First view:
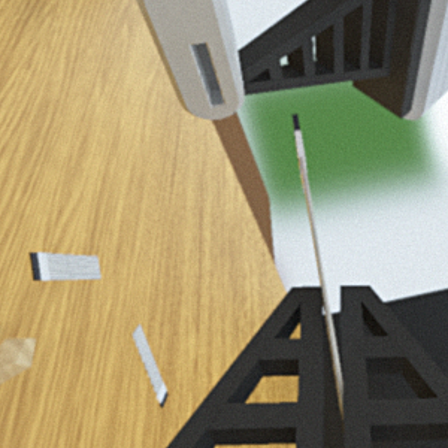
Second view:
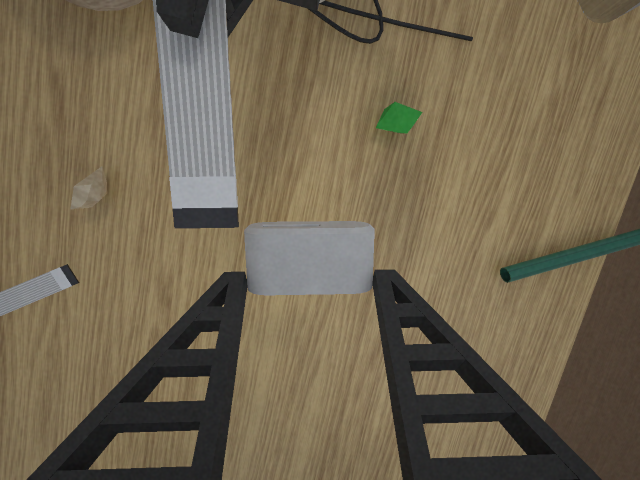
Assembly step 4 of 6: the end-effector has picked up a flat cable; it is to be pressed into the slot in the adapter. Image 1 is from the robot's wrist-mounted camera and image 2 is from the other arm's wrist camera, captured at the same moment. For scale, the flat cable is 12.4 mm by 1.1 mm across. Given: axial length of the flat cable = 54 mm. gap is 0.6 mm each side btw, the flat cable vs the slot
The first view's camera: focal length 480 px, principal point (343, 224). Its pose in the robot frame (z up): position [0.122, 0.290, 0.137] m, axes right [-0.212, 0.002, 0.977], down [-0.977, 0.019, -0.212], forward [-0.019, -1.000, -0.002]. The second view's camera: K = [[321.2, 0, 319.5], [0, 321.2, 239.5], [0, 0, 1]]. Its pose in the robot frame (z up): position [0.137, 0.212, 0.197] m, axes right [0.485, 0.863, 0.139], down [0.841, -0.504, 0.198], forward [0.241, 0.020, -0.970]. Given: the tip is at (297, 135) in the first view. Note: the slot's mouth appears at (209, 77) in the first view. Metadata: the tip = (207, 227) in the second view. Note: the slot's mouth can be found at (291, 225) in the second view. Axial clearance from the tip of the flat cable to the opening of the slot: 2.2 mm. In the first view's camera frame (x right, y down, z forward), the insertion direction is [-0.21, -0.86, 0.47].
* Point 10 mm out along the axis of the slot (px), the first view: (214, 122)
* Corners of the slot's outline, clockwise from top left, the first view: (191, 46), (205, 43), (224, 104), (212, 106)
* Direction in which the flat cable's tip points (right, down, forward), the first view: [-0.18, -0.87, 0.47]
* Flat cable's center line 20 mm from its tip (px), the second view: (198, 122)
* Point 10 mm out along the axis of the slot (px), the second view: (290, 183)
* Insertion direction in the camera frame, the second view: [0.00, 0.97, 0.23]
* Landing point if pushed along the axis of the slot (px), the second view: (207, 238)
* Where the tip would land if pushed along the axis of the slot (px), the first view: (295, 126)
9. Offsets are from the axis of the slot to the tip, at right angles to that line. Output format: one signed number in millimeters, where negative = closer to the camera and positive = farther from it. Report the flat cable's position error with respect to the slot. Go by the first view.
15.5
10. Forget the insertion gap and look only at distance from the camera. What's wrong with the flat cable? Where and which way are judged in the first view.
Too far from the camera.
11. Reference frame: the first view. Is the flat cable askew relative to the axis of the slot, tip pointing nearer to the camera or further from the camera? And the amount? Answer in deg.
0°
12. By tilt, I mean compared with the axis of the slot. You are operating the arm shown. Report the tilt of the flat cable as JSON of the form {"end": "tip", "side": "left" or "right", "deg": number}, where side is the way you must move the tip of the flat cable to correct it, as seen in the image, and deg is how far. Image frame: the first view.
{"end": "tip", "side": "left", "deg": 2}
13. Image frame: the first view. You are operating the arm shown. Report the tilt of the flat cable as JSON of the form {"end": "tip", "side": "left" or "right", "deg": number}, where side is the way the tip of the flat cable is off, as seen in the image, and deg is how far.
{"end": "tip", "side": "right", "deg": 2}
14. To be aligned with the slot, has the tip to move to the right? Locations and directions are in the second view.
Yes
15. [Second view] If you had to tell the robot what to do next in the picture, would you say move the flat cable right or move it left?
I'd say move it right.
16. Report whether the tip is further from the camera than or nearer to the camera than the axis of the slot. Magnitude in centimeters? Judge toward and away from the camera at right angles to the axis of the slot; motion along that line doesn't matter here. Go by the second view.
Nearer, 1.03 cm
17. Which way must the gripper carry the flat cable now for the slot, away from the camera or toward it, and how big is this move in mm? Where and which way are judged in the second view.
Away from the camera, 10.3 mm.
